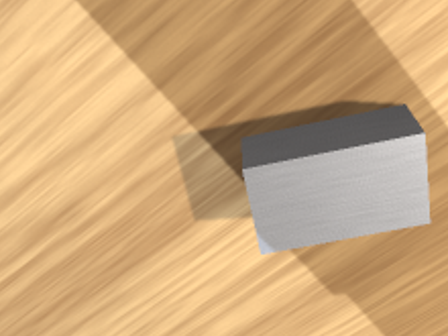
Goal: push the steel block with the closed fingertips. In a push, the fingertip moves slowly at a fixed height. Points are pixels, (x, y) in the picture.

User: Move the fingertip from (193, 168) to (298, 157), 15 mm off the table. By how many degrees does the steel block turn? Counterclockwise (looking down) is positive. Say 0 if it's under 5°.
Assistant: -18
